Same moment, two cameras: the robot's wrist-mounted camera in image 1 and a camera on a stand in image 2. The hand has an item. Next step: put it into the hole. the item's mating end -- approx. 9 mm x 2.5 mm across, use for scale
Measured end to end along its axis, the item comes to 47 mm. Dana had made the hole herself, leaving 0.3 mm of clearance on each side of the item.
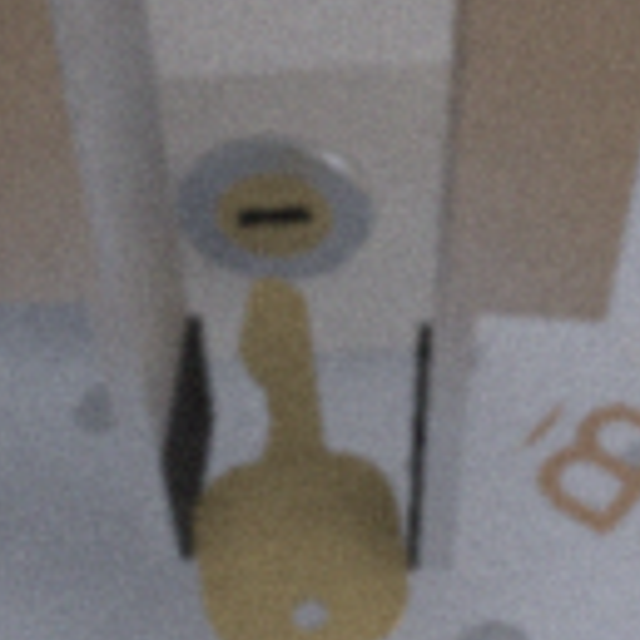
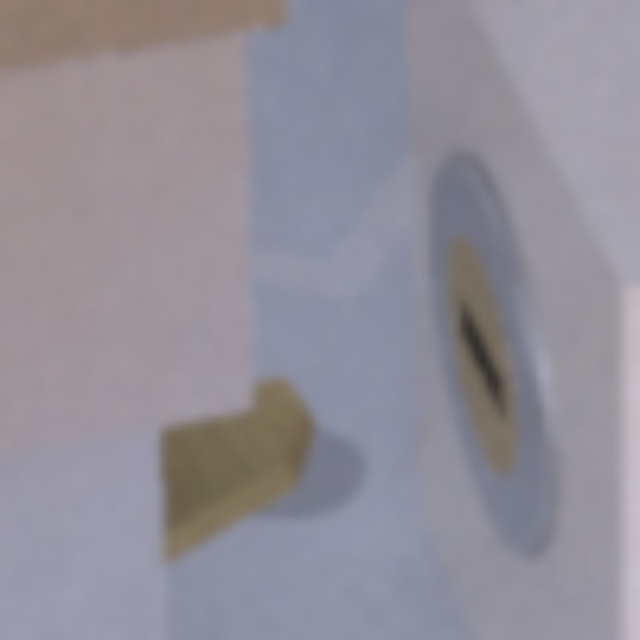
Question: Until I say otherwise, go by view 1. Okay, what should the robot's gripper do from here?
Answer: Swing the item's tail end 14.0° to the left and 14.3° toward the viewer, pivoting on its tip. Twist it 6.8° anticlockwise, as seen from its tail end. Move the item 1 mm toward the viewer. Then slide it straight in.
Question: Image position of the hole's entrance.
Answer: [274, 216]
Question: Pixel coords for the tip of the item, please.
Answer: [266, 282]
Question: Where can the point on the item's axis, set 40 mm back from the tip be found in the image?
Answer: [306, 593]
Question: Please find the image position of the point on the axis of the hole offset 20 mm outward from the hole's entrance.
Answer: [254, 332]
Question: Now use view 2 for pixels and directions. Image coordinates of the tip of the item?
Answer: [302, 402]
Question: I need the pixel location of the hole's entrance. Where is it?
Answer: [482, 356]
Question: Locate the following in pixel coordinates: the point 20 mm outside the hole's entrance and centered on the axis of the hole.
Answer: [154, 420]
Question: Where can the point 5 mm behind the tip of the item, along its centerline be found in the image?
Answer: [228, 446]
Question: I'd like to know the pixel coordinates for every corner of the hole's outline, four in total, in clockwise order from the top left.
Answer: [459, 290], [504, 382], [505, 424], [460, 331]
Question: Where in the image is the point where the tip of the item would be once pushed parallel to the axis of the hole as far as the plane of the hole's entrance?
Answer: [483, 367]
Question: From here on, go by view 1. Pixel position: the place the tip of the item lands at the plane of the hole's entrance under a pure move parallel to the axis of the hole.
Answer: [276, 219]
